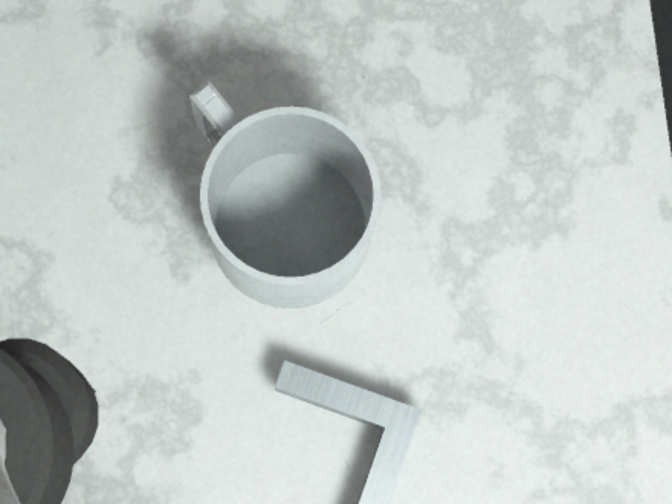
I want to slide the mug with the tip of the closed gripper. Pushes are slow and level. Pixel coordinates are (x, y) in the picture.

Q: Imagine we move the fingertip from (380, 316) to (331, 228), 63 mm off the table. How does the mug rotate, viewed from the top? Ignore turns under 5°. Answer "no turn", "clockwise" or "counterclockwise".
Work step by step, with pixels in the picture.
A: In the picture, it goes mostly up.
The center of mass is at (282, 205). Projected to the push's height, it's at (282, 198).
The push's line passes right of the center of mass.
Pushing up, right of the center of mass, turns it counterclockwise.
Answer: counterclockwise
